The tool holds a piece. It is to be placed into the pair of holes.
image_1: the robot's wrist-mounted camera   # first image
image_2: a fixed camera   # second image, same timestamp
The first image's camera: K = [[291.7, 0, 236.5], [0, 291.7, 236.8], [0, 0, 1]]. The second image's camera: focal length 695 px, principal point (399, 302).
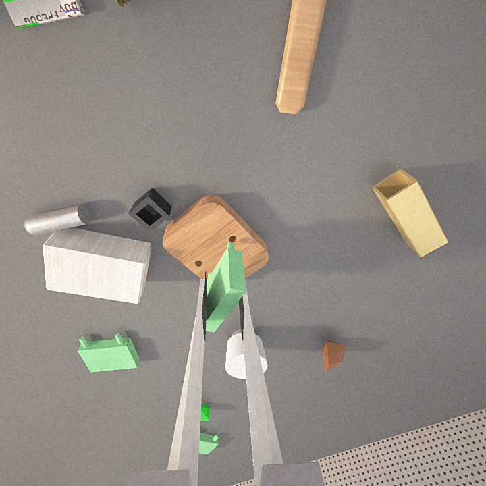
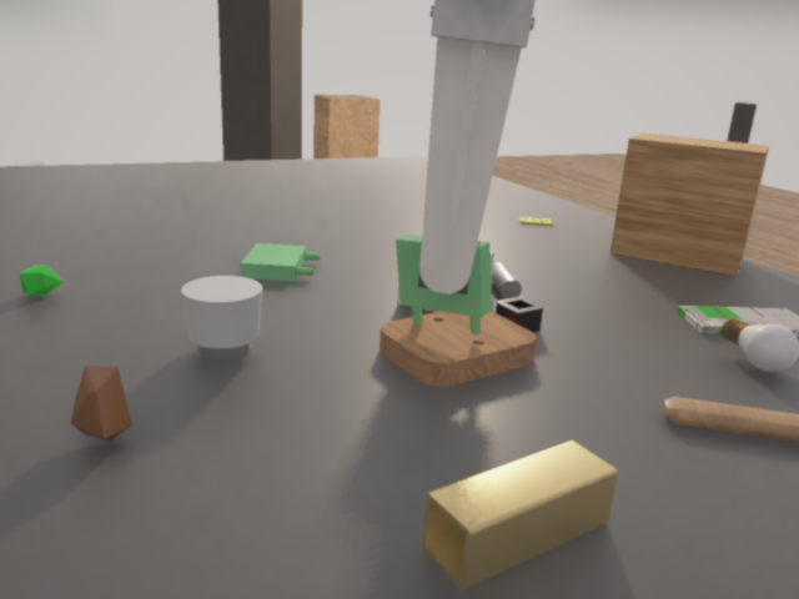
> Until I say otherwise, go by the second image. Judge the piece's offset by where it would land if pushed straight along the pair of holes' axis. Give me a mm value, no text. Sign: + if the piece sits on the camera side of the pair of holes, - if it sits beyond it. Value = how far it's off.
3.3
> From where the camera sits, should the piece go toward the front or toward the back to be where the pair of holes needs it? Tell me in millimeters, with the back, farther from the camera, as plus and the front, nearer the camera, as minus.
+3.3 mm
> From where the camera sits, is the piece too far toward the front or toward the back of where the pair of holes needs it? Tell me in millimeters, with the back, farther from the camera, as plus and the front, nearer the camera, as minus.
-3.3 mm
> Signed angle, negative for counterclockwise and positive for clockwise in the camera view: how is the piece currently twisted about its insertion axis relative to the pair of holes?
-24°
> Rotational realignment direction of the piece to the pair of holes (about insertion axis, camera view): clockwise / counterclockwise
clockwise
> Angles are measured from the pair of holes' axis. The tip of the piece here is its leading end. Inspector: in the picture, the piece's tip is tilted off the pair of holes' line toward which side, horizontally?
Right
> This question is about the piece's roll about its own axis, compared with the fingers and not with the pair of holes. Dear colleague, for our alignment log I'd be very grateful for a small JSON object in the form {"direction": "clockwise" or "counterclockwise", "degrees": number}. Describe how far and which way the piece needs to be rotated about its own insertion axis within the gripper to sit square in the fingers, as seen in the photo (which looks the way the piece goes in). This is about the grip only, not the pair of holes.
{"direction": "counterclockwise", "degrees": 25}
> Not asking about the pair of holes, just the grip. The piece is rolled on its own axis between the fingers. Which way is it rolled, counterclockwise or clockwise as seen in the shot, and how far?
Clockwise, 25°
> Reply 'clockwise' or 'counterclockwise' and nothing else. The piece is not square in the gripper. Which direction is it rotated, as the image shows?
clockwise
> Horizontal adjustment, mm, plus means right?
5.5 mm
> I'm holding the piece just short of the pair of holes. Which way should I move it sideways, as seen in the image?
Right.
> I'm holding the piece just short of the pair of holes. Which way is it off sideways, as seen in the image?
Left.
